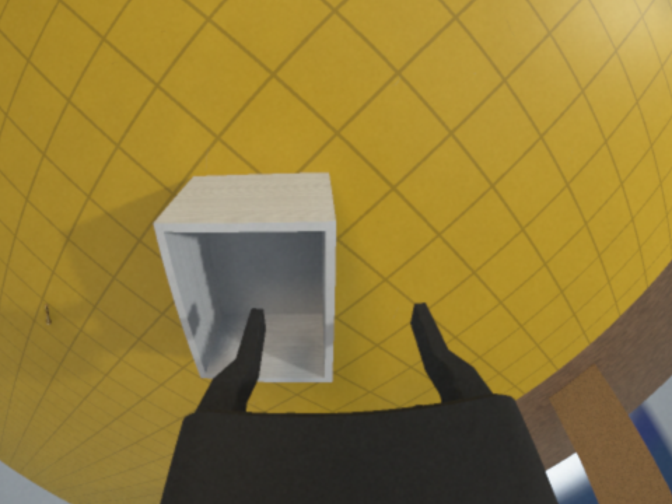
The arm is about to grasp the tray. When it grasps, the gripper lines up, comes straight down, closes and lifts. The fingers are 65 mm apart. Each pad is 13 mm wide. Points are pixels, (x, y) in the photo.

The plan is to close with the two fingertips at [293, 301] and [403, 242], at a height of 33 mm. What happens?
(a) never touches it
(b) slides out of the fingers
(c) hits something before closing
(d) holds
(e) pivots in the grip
d
